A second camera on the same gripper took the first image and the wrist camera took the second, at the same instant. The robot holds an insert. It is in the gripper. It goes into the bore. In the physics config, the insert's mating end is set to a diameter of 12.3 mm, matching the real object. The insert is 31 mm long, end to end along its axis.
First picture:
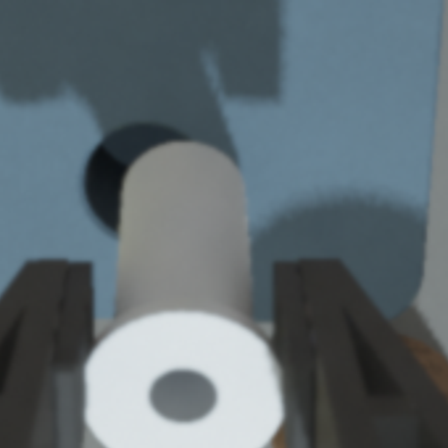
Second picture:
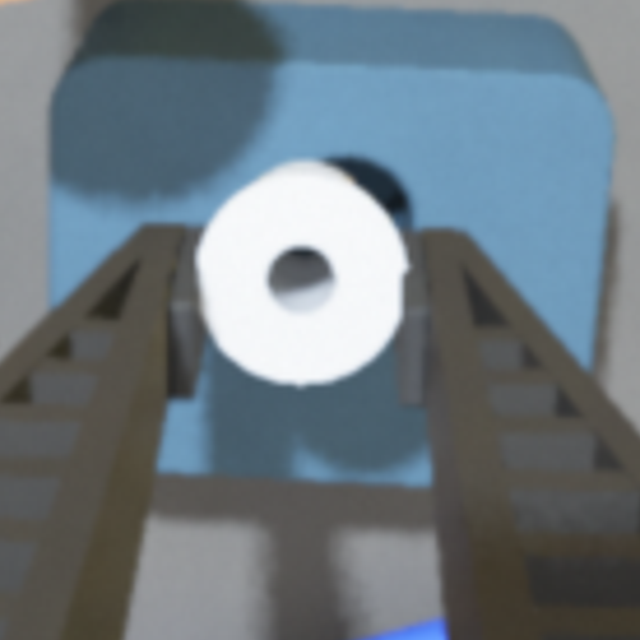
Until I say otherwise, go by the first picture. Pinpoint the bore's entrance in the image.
(144, 184)
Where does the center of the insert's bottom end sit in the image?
(184, 195)
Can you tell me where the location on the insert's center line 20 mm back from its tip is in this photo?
(183, 315)
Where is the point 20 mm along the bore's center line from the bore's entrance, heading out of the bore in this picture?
(139, 265)
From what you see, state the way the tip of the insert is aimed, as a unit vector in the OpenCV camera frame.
[0.03, -0.44, 0.90]
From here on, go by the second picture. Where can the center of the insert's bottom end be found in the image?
(305, 226)
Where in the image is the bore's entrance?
(347, 222)
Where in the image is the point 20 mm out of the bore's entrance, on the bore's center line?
(347, 294)
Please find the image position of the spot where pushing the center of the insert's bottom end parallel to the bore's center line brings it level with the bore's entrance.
(305, 218)
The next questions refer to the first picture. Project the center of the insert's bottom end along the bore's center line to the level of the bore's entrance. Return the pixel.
(184, 186)
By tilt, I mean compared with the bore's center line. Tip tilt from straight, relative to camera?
10° toward the camera.
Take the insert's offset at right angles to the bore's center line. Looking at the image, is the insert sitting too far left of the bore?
No
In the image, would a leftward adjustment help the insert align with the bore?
Yes
